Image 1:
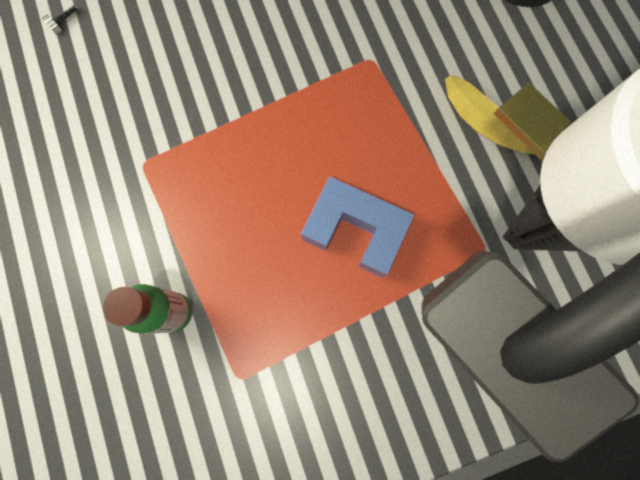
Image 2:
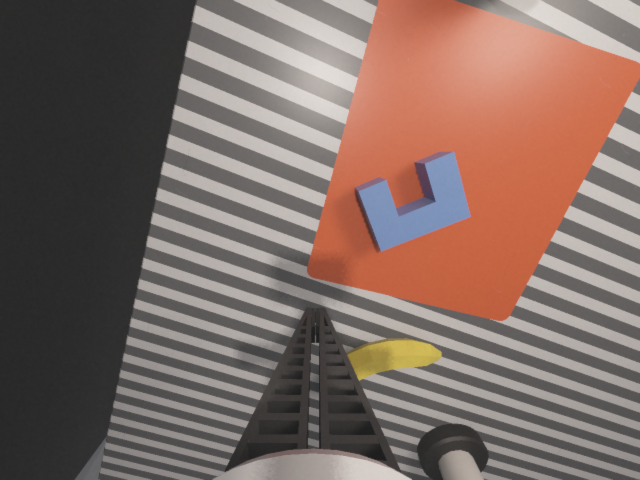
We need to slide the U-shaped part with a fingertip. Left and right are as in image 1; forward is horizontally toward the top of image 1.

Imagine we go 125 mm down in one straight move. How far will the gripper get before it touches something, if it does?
All the way
